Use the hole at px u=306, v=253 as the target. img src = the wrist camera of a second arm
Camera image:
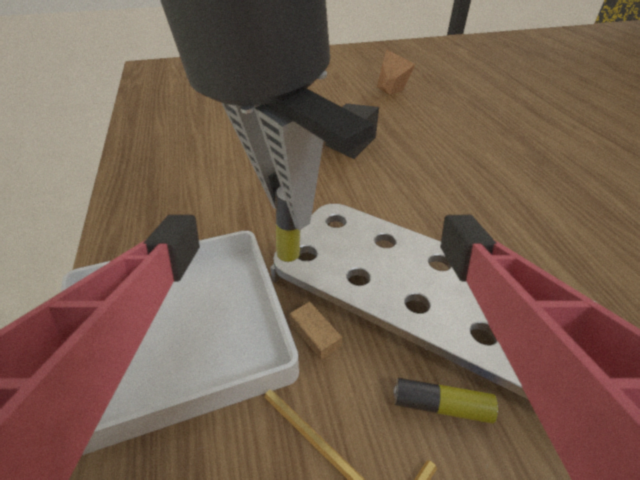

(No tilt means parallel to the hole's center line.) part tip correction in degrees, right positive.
3
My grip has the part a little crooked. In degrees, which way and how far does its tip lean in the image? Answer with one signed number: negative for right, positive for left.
3°
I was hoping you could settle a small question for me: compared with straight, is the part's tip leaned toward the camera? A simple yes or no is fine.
No
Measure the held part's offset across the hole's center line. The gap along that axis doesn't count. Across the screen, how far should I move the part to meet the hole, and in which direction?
11.9 mm to the right
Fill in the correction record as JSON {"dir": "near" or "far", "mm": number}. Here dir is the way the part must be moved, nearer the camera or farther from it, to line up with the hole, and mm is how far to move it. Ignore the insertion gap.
{"dir": "far", "mm": 15.2}
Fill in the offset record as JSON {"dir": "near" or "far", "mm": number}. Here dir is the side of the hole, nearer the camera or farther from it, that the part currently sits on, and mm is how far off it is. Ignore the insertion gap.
{"dir": "near", "mm": 15.2}
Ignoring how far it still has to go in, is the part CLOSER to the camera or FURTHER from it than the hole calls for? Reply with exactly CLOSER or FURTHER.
CLOSER
